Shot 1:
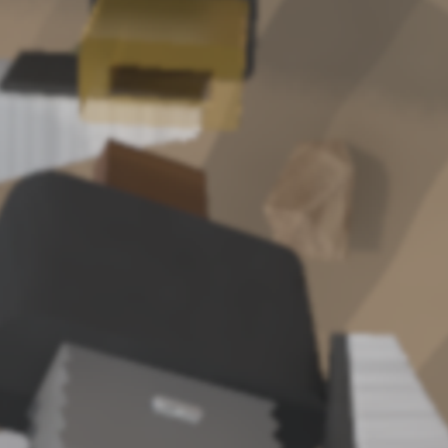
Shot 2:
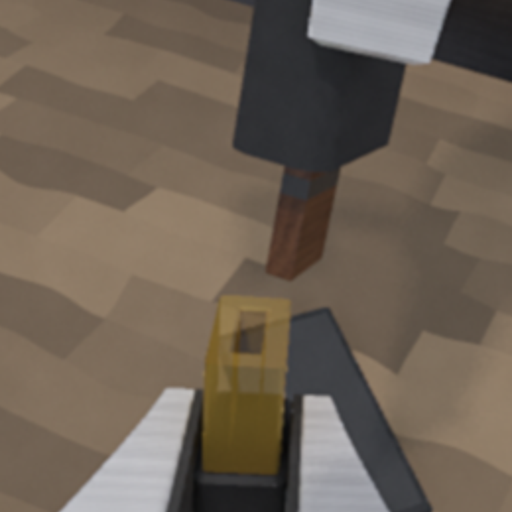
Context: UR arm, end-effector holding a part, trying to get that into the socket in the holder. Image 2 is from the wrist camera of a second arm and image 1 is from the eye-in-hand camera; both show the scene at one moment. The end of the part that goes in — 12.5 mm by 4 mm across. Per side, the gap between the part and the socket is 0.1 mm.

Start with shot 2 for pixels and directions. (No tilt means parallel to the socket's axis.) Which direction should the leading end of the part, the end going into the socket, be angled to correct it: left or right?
right
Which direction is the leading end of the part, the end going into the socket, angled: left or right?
left
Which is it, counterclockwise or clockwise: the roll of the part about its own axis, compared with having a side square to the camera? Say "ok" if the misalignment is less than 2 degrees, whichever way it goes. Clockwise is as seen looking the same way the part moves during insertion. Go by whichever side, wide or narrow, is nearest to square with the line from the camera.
Clockwise
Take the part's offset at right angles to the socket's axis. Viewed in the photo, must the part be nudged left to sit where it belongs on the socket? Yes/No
Yes
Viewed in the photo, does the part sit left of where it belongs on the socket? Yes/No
No
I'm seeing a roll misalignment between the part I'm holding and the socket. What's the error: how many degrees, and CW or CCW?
22° CW
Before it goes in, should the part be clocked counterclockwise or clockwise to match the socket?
counterclockwise
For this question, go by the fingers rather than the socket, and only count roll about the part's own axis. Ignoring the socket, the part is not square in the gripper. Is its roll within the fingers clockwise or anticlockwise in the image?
Clockwise
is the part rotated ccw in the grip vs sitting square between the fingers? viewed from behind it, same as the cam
no
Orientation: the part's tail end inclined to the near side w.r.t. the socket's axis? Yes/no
No
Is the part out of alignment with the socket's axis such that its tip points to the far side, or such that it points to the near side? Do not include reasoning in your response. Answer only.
Near side
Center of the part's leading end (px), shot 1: (150, 166)
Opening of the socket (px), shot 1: (161, 84)
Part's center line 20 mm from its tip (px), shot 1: (151, 264)
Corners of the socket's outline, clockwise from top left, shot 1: (110, 66), (212, 72), (211, 103), (109, 97)
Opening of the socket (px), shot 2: (251, 329)
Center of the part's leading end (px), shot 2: (294, 266)
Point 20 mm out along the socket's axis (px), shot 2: (256, 209)
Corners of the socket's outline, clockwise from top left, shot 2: (241, 307), (267, 309), (261, 352), (232, 351)
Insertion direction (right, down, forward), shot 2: [-0.11, 0.89, 0.44]
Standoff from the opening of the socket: 11 mm
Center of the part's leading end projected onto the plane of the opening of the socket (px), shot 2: (289, 331)
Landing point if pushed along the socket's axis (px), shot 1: (158, 128)
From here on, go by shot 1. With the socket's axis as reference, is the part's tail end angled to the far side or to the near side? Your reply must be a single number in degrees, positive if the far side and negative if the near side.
+5
